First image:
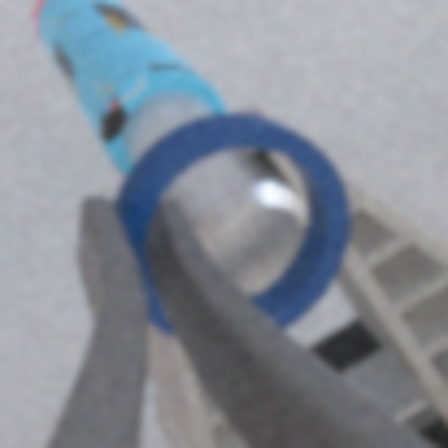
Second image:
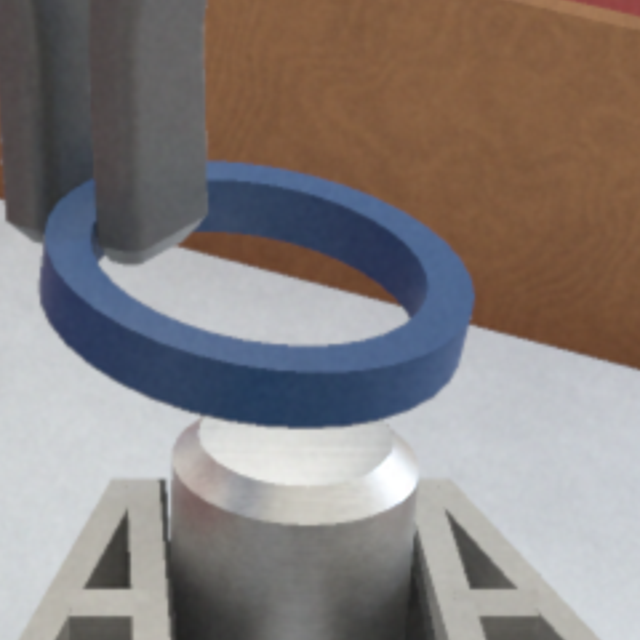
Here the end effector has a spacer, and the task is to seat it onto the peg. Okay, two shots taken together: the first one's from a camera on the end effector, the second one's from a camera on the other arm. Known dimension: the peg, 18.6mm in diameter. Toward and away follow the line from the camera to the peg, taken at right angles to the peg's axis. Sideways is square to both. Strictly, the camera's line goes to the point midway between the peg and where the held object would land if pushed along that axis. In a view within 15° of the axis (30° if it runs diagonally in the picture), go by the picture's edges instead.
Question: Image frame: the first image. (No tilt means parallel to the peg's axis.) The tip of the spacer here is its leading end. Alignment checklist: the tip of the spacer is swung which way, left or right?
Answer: left

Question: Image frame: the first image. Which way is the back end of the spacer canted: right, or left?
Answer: It's canted right.

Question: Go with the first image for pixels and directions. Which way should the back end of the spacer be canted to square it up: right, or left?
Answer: It should be canted left.

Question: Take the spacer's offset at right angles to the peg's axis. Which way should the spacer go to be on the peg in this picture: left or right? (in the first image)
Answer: right

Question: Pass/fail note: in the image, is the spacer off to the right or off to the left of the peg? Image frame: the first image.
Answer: Off to the left

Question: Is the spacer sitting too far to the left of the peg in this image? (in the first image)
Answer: Yes

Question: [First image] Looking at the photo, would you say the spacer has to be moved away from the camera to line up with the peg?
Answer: Yes
